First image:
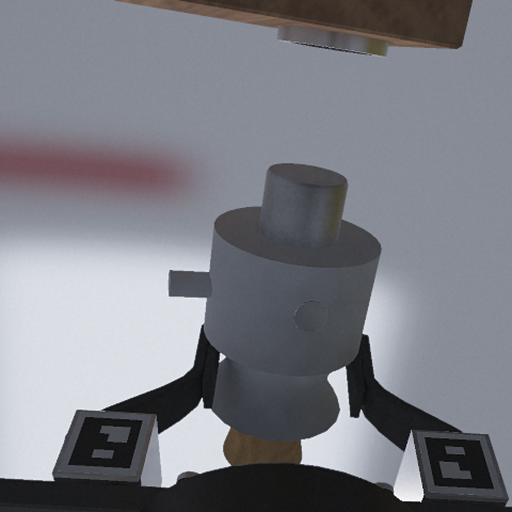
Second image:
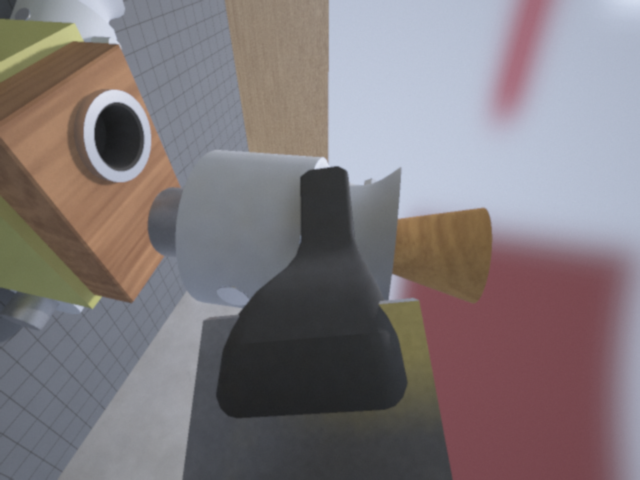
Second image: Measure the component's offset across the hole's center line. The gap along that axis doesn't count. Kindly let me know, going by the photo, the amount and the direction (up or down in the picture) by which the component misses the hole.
Down, 23.5 mm
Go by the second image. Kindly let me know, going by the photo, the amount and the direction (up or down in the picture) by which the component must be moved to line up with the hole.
Up, 23.5 mm
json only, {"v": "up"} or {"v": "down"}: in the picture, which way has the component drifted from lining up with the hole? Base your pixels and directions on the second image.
{"v": "down"}
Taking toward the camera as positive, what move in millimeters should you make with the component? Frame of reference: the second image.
-12.4 mm
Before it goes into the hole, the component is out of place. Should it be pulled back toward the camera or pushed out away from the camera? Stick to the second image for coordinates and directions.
Pushed out
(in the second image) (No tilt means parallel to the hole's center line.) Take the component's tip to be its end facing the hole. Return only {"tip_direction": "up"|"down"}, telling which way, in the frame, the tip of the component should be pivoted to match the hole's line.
{"tip_direction": "up"}
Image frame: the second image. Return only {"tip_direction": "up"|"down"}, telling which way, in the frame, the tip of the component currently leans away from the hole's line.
{"tip_direction": "down"}
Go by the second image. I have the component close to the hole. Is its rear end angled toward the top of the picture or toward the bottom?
Top
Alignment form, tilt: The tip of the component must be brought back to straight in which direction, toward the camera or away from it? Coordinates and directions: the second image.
The tip must be brought back 2° away from the camera.
